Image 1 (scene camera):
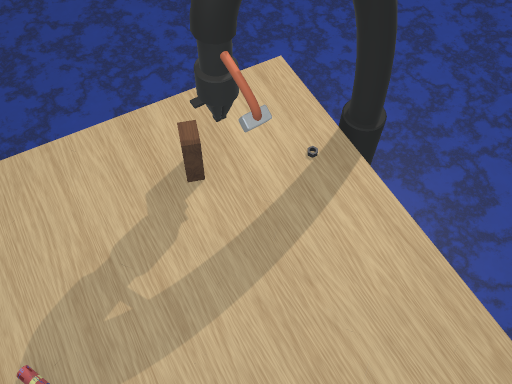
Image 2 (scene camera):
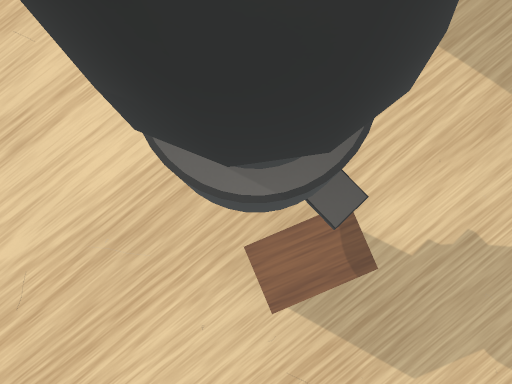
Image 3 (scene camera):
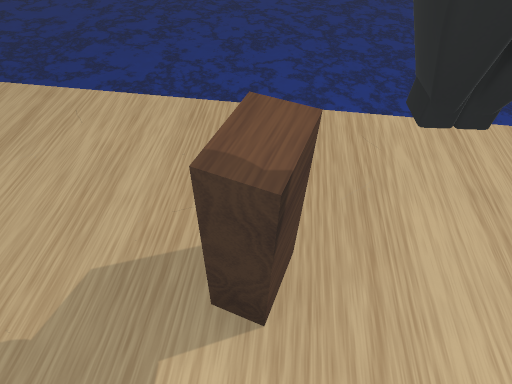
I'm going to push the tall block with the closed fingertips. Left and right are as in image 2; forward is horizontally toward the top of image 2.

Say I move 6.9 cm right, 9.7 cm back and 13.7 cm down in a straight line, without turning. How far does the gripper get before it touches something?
About 4.0 cm
